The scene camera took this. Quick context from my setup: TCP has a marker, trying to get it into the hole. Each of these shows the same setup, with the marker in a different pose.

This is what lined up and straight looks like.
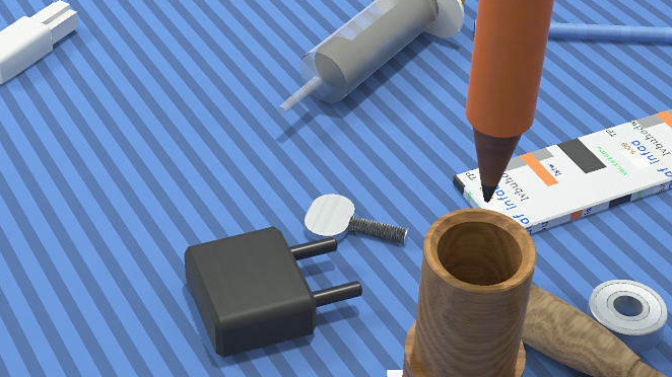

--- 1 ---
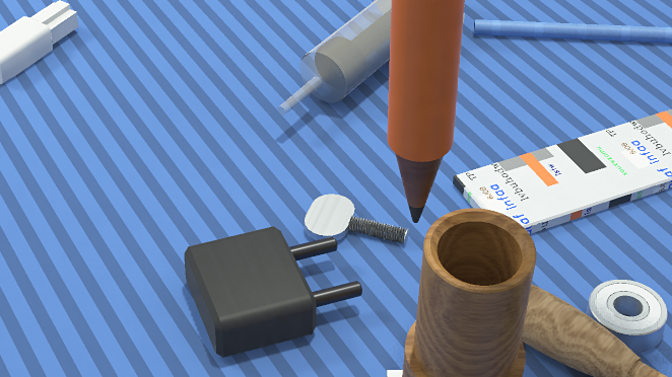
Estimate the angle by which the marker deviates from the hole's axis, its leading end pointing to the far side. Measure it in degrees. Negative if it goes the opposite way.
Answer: 0
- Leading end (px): (415, 220)
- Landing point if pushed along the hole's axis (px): (413, 241)
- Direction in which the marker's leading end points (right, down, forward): [0.06, 0.74, 0.67]

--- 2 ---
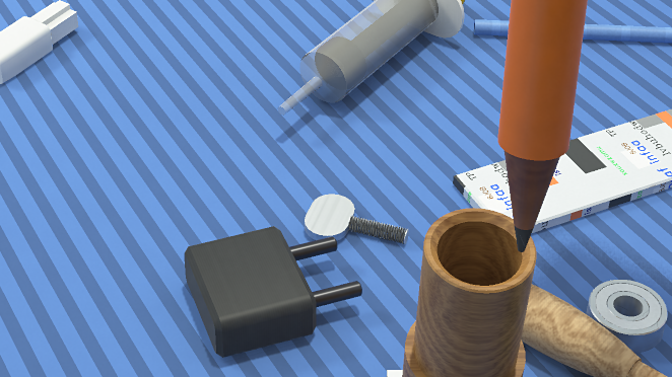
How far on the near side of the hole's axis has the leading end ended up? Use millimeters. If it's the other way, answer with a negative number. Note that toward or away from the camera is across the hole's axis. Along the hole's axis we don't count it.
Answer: 13.7
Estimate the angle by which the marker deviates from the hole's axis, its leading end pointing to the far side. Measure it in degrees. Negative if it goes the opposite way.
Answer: -14
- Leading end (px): (521, 250)
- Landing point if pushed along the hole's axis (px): (511, 303)
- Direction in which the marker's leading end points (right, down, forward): [0.02, 0.88, 0.47]

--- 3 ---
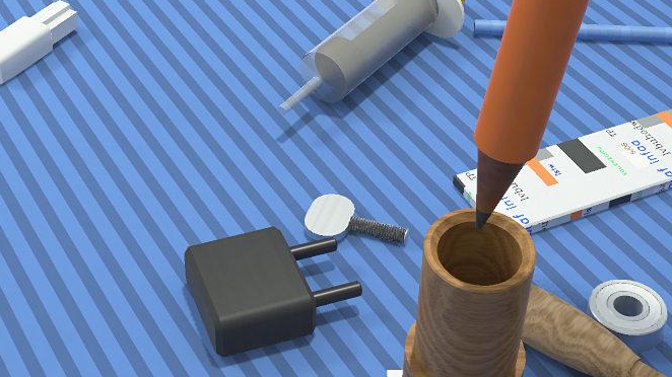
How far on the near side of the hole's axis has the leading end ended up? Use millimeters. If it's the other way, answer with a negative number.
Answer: -2.1
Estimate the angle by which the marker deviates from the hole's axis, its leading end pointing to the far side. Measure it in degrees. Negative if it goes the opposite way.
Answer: -5
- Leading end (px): (478, 227)
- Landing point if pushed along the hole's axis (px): (476, 240)
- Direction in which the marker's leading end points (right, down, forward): [-0.10, 0.77, 0.63]

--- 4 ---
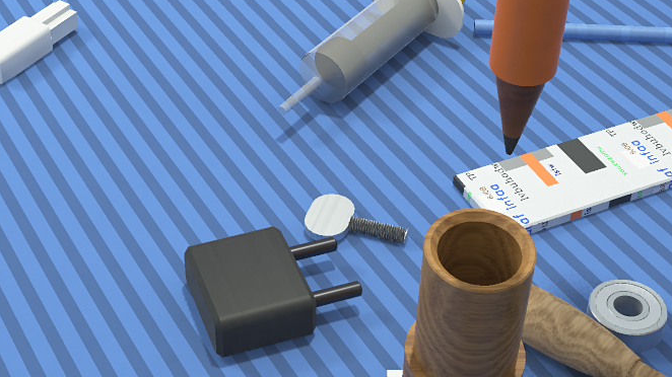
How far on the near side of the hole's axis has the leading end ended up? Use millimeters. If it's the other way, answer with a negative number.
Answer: -8.8
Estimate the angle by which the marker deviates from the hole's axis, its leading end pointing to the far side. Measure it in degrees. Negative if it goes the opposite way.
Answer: 0
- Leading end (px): (509, 152)
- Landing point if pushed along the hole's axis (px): (498, 221)
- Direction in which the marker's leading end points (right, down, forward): [0.04, 0.74, 0.67]
